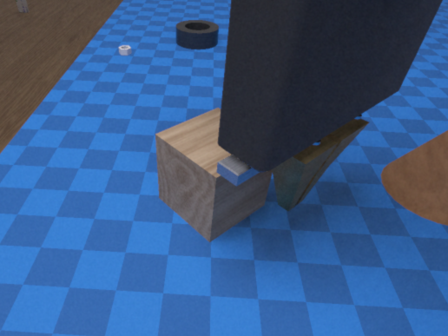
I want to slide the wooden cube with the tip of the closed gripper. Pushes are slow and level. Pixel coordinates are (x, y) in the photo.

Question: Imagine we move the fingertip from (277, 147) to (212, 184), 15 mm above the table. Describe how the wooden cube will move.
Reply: It slides along with almost no turn.
